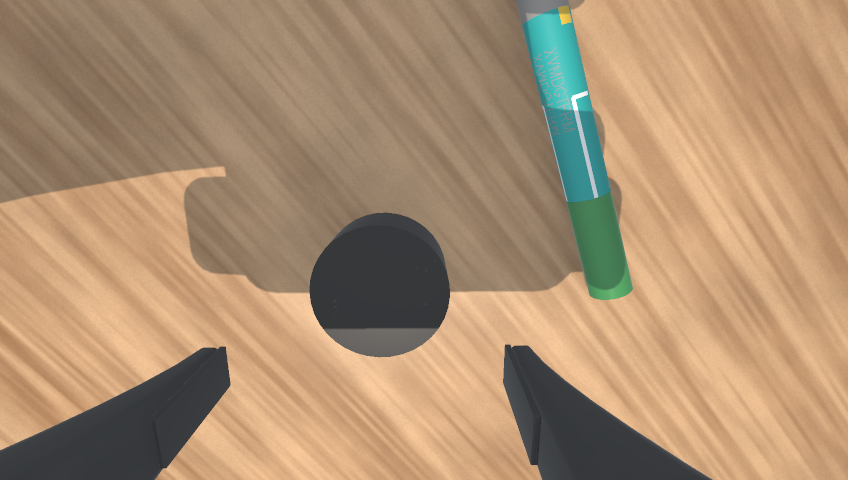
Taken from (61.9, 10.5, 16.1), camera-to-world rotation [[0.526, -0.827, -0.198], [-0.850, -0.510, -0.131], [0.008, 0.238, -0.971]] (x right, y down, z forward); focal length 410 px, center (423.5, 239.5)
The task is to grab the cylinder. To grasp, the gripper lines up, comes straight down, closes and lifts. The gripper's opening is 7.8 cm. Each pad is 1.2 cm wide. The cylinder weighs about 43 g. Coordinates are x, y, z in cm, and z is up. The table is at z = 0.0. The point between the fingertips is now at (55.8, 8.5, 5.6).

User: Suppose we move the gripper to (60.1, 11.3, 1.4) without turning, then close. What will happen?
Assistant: The fingers miss it, and close on air.

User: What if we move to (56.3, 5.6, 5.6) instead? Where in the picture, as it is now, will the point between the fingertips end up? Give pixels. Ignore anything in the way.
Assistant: (461, 398)

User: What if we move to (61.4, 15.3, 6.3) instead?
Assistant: (219, 43)

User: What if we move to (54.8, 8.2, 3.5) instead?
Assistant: (369, 359)

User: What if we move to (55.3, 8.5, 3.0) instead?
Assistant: (369, 335)
